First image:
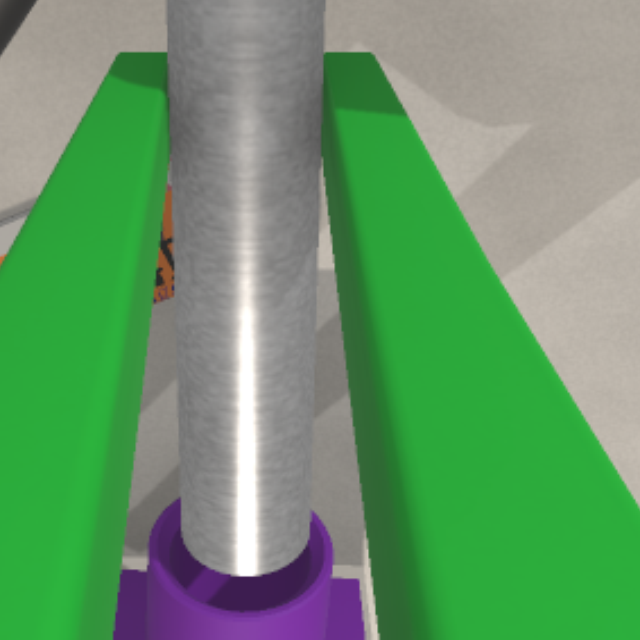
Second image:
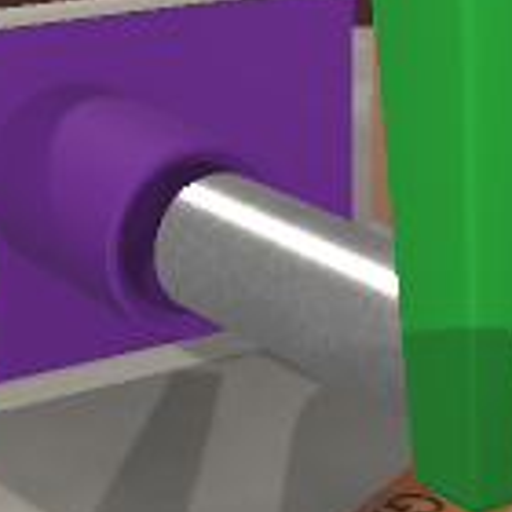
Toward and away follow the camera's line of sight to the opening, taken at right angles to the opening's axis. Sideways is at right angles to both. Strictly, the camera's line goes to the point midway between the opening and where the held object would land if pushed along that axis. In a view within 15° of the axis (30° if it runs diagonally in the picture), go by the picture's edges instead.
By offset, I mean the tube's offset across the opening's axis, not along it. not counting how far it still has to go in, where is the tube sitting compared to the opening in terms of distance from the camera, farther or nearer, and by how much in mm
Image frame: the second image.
nearer, 1 mm
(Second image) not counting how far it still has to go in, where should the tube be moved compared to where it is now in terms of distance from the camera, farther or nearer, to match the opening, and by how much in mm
farther, 1 mm
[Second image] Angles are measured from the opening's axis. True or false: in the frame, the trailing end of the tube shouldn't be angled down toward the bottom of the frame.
False
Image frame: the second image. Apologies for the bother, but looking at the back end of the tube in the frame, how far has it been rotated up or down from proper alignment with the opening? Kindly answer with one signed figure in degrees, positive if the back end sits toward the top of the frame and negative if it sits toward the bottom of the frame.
+2°
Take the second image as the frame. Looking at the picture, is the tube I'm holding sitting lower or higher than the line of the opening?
higher
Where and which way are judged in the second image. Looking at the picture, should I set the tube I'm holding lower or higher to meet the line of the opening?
lower
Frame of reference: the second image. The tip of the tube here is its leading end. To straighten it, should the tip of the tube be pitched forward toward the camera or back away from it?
The tip should be pitched back away from the camera.
